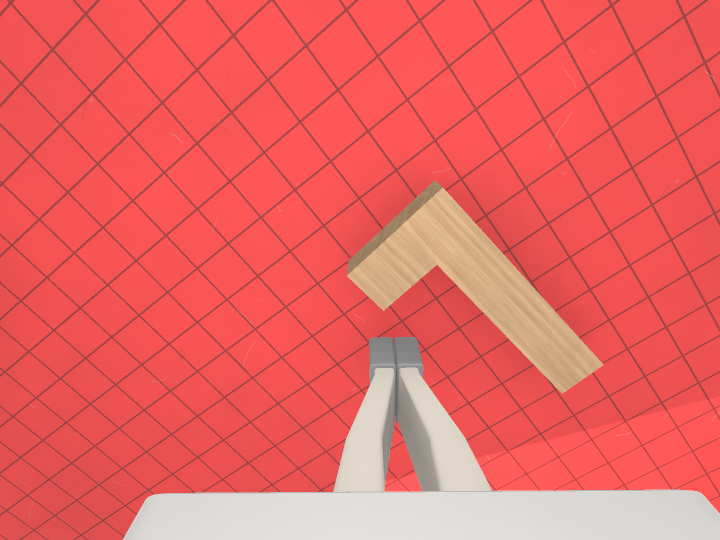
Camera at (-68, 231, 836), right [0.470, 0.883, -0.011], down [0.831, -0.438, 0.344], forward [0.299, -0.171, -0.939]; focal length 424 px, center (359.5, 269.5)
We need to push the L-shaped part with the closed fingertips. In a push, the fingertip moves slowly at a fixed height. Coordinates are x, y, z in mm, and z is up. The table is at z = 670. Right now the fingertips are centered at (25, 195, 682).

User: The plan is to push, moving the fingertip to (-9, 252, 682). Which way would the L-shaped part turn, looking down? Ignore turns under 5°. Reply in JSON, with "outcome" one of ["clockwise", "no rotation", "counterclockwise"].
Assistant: {"outcome": "clockwise"}

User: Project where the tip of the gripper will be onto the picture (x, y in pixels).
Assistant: (487, 235)

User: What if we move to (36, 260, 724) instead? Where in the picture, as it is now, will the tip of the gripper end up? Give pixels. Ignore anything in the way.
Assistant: (606, 384)
